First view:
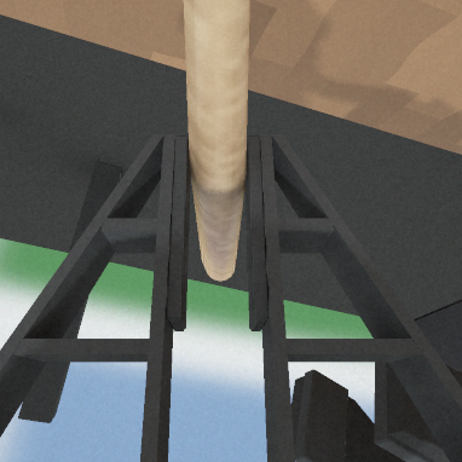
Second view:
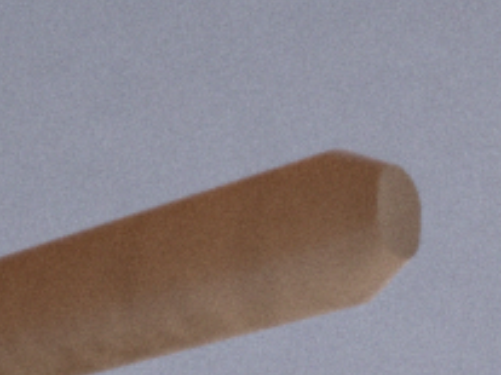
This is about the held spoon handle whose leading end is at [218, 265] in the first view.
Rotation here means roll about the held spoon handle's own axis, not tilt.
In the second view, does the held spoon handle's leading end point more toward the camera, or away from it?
Toward

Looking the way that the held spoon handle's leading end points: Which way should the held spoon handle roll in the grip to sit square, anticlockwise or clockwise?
Clockwise
